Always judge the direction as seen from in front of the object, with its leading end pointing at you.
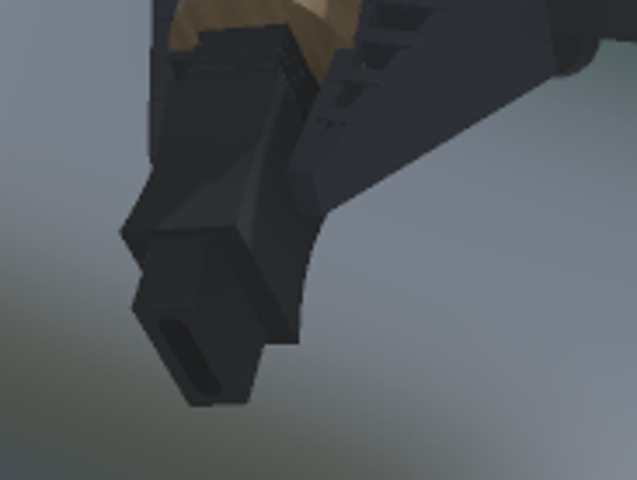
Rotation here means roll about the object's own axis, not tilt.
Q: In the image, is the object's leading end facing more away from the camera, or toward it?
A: Toward
